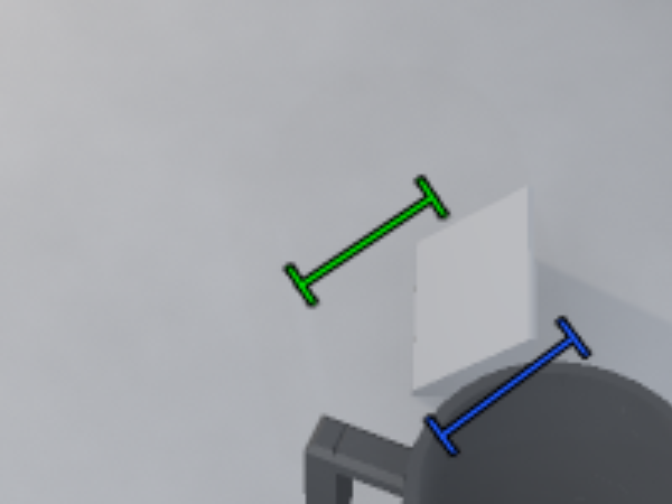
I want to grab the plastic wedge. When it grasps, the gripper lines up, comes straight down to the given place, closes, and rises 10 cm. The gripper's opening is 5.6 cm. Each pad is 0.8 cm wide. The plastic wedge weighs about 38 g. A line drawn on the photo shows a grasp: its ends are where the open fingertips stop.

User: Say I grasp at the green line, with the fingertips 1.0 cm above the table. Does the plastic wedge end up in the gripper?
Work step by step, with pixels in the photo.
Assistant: Open fingertips: [301, 285] and [432, 197]
Way in: clear.
Between the pads: nothing. They close 0.8 cm to the side of it.
Answer: No
